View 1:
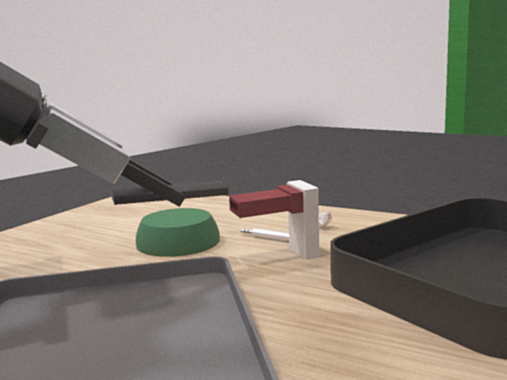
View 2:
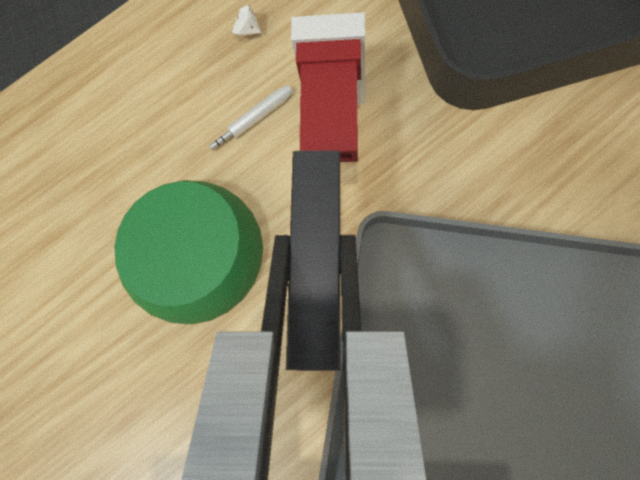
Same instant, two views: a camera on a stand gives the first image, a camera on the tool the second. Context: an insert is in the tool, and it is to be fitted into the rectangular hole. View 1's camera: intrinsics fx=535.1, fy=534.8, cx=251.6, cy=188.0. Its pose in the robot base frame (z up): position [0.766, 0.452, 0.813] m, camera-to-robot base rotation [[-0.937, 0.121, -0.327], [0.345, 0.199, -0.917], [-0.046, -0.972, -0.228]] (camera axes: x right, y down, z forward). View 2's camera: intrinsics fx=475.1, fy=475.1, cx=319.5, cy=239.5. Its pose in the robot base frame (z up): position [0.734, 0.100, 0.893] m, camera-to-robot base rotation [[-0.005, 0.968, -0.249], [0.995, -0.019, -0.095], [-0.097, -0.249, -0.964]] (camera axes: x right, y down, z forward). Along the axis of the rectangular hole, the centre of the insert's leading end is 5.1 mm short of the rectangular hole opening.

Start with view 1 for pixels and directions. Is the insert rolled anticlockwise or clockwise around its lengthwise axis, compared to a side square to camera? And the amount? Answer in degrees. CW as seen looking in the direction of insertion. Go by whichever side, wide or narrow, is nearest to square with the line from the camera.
16.6 degrees clockwise
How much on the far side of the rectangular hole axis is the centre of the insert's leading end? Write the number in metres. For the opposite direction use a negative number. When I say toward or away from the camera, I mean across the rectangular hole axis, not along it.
0.000
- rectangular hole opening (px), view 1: (233, 206)
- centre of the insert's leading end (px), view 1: (224, 188)
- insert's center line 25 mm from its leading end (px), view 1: (191, 190)
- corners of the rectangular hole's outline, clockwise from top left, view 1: (229, 199), (237, 205), (238, 214), (230, 208)
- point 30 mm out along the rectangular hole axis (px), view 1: (194, 212)
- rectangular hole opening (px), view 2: (329, 157)
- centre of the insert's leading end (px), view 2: (316, 154)
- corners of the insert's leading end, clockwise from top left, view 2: (292, 150), (340, 150), (340, 158), (293, 158)
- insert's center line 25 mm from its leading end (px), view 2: (315, 215)
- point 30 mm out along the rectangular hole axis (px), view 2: (329, 226)
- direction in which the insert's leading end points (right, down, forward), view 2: [0.01, -0.96, 0.29]
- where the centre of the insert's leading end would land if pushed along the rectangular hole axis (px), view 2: (316, 142)
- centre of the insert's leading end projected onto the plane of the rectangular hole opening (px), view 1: (231, 187)
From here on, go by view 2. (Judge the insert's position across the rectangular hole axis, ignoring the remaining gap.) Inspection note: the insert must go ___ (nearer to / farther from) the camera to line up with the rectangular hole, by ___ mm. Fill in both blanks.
Farther from, 14 mm
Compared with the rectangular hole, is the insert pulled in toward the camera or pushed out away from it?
Pulled in
